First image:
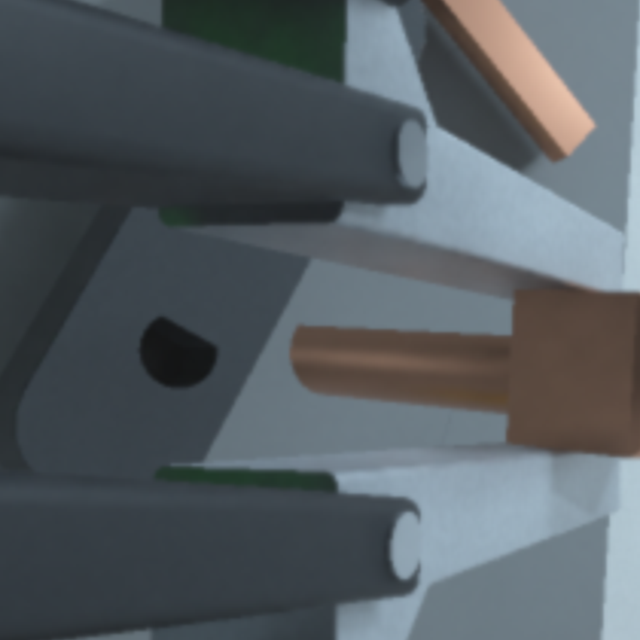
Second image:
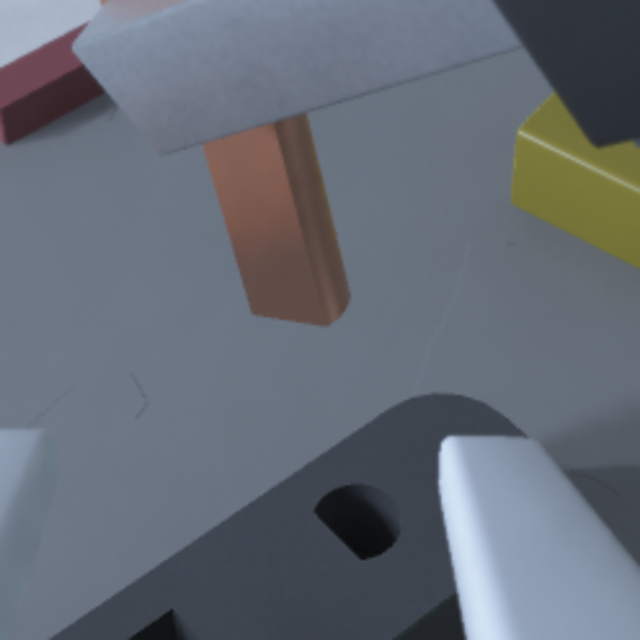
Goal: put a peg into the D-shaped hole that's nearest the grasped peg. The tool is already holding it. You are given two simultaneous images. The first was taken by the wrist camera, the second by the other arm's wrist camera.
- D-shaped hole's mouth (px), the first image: (179, 350)
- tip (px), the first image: (327, 351)
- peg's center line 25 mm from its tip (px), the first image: (453, 360)
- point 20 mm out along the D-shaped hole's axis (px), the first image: (223, 347)
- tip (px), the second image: (300, 301)
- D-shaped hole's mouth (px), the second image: (357, 521)
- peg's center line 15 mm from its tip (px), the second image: (273, 199)
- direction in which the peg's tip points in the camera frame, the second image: [0.18, 0.75, 0.64]
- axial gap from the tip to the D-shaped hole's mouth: 39.3 mm
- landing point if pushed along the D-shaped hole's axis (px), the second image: (307, 499)
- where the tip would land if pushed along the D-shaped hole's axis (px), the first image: (226, 356)
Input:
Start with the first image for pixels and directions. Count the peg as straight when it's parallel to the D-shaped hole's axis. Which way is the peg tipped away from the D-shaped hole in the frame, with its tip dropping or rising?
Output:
rising
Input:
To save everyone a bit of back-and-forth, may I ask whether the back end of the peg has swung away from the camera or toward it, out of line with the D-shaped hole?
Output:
Away
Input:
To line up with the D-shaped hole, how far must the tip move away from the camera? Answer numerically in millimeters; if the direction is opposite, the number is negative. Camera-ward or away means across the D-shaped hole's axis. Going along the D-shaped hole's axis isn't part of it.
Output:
-7.1
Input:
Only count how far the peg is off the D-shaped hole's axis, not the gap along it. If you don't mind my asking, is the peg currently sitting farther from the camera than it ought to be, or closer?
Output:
farther
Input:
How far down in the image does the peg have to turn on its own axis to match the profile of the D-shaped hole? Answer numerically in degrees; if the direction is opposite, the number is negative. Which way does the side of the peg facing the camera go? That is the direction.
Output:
-27
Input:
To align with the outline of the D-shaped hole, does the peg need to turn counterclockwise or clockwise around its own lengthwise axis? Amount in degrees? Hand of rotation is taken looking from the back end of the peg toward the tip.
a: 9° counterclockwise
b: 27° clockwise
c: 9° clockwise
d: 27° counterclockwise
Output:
b
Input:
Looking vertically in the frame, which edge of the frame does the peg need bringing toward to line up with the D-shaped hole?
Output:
The top edge
